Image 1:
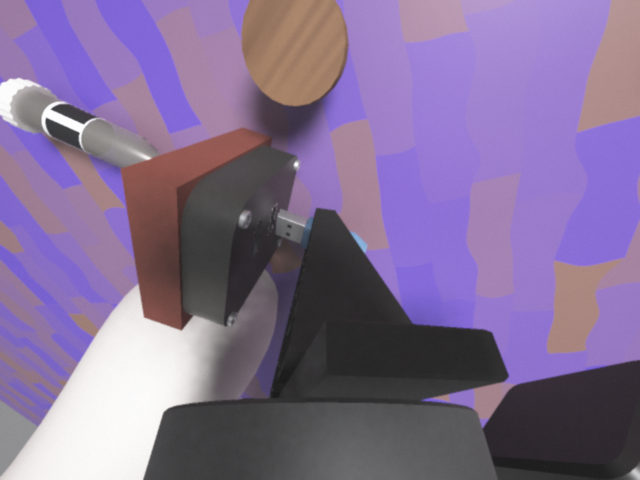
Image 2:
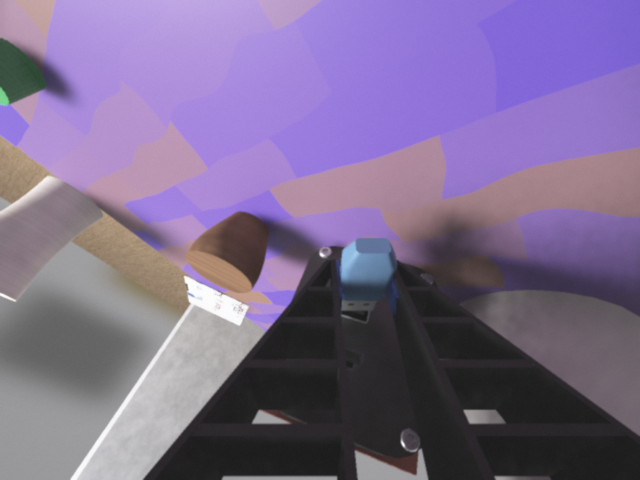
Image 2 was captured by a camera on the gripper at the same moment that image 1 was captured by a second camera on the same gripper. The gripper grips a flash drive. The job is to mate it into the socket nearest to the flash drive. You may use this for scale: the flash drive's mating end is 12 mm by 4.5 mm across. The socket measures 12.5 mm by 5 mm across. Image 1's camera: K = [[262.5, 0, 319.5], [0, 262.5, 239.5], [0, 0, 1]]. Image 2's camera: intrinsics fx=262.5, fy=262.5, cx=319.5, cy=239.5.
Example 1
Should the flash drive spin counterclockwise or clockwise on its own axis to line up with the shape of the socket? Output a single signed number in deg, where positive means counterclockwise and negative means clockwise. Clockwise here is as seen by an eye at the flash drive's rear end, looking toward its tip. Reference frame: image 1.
-19
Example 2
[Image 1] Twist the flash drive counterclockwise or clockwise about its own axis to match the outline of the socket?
Clockwise
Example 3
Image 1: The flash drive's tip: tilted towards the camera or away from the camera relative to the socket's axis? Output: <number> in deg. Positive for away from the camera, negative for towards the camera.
1
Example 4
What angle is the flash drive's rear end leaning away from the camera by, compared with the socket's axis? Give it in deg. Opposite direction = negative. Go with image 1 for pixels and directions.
-1
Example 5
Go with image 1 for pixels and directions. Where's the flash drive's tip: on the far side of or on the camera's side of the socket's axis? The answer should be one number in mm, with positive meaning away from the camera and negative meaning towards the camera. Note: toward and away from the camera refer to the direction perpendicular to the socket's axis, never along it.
2.4
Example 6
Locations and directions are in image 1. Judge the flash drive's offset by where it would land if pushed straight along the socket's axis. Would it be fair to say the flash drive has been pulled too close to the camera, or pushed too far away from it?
pushed
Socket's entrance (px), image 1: [272, 219]
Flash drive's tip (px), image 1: [277, 221]
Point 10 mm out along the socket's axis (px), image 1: [295, 227]
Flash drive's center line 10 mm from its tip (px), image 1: [300, 230]
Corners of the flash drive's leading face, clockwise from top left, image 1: [281, 208], [278, 227], [274, 234], [276, 215]
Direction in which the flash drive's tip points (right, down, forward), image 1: [-0.94, -0.35, 0.03]
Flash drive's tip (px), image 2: [356, 304]
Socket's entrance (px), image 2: [351, 310]
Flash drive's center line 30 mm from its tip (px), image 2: [368, 261]
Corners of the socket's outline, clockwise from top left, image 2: [336, 299], [369, 309], [366, 322], [332, 311]
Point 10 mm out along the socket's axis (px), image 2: [353, 298]
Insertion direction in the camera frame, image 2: [0.01, 0.62, 0.79]
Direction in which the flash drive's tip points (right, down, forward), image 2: [0.00, 0.59, 0.80]
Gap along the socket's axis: 2.0 mm
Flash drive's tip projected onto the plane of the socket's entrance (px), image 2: [355, 307]
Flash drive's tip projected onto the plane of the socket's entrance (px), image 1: [273, 220]
